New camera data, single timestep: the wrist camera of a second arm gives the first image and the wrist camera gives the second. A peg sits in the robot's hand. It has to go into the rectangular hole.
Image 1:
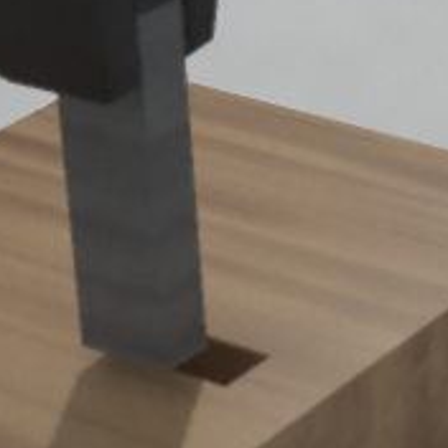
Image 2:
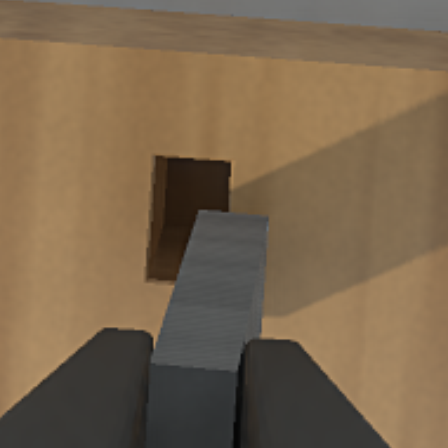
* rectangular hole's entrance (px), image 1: (200, 355)
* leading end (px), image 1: (144, 346)
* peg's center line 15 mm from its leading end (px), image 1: (129, 171)
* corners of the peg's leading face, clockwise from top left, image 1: (82, 346), (122, 322), (207, 347), (167, 372)
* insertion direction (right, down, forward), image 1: [0.05, 0.86, 0.51]
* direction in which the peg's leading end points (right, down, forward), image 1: [0.05, 0.88, 0.47]
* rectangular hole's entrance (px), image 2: (189, 221)
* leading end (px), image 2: (230, 271)
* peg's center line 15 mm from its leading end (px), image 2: (211, 349)
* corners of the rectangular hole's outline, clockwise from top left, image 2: (155, 156), (231, 162), (223, 286), (147, 280)
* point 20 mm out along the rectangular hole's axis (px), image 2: (167, 310)
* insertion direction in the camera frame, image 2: [0.05, -0.09, 0.99]
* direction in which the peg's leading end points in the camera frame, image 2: [0.09, -0.12, 0.99]
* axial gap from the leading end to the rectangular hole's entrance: 1.4 mm
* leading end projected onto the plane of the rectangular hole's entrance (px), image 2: (231, 265)
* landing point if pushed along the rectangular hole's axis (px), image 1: (145, 362)

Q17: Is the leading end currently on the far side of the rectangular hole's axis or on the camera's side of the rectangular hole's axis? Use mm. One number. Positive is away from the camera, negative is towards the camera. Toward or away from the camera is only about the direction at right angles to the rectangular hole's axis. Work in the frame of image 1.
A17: -0.5

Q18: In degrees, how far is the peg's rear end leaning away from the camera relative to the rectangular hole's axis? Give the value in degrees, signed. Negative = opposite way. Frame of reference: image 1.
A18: 3

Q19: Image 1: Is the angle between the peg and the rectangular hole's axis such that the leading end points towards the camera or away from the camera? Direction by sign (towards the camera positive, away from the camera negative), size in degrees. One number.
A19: 3

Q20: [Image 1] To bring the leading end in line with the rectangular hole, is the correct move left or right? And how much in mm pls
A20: 4.4 mm right

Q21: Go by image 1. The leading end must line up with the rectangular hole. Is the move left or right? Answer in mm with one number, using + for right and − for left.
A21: 4.4

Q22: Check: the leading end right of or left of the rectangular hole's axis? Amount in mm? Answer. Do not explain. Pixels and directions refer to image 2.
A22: 3.6 mm right

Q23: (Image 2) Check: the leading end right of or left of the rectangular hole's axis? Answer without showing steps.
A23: right

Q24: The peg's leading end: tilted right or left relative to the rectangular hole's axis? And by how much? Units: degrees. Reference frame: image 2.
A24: 2° right

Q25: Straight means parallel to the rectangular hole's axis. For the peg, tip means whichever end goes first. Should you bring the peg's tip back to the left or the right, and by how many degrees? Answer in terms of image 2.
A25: The left, 2°
